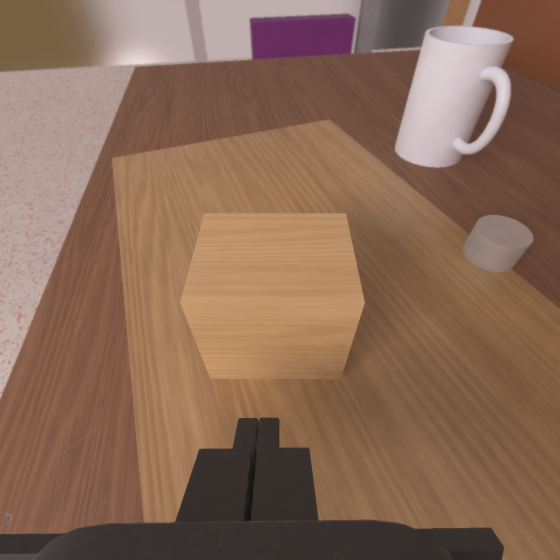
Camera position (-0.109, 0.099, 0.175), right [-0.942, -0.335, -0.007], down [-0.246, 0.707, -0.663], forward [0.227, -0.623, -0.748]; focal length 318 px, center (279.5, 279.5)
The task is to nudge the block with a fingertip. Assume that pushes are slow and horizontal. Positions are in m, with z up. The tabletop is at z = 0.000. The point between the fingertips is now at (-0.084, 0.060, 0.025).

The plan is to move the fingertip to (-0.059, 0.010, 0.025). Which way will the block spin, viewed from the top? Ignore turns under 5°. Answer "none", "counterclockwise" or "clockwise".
clockwise

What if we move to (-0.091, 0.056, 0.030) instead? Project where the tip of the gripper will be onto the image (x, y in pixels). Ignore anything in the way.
(275, 419)

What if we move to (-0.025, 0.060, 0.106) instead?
(58, 270)

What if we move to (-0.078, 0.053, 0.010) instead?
(253, 418)
